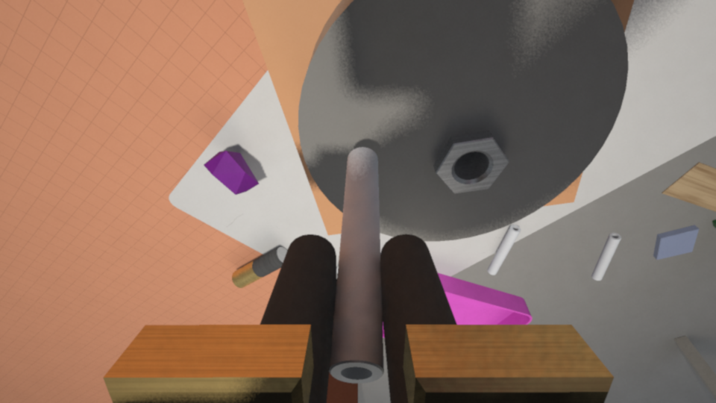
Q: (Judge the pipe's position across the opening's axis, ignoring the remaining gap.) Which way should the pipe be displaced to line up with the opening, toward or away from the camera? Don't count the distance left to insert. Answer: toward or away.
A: away

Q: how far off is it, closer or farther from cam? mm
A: closer, 19.9 mm

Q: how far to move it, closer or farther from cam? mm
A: farther, 19.9 mm

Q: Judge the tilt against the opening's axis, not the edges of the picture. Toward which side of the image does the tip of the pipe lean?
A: Right

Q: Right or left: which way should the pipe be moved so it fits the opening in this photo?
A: right

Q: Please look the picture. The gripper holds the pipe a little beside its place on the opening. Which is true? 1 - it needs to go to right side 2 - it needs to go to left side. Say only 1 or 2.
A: 1
